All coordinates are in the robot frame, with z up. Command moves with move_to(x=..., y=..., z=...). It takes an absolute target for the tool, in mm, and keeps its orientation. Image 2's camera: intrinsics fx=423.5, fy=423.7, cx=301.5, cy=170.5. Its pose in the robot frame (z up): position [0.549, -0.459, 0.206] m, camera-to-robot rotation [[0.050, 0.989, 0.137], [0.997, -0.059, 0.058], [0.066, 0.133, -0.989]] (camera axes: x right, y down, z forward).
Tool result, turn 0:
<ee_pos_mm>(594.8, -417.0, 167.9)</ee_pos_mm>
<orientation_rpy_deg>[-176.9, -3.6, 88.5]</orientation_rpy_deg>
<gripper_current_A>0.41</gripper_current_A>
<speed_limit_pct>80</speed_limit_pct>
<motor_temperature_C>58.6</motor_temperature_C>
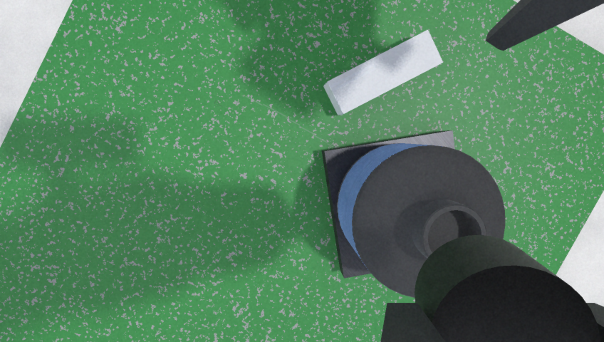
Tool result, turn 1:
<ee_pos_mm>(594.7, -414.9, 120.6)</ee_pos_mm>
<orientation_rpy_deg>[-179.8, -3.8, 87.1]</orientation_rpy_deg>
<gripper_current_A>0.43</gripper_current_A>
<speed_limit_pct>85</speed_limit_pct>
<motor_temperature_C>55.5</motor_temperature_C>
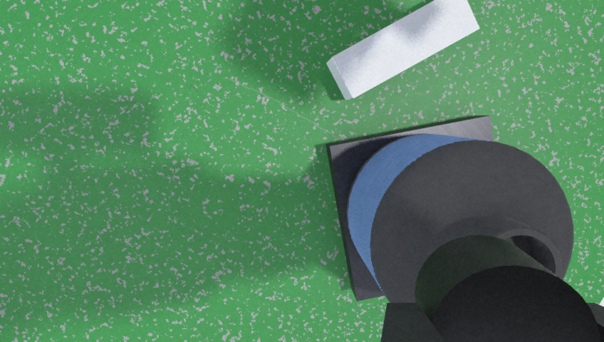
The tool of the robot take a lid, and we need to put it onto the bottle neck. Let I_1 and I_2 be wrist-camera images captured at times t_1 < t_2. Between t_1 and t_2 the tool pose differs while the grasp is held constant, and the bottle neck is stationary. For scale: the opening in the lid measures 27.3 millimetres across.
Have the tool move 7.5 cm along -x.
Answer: move_to(x=519.7, y=-414.9, z=120.6)

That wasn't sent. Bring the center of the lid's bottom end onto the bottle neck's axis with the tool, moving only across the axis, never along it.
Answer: move_to(x=595.2, y=-396.8, z=120.6)

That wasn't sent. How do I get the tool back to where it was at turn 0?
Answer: move_to(x=594.8, y=-417.0, z=167.9)
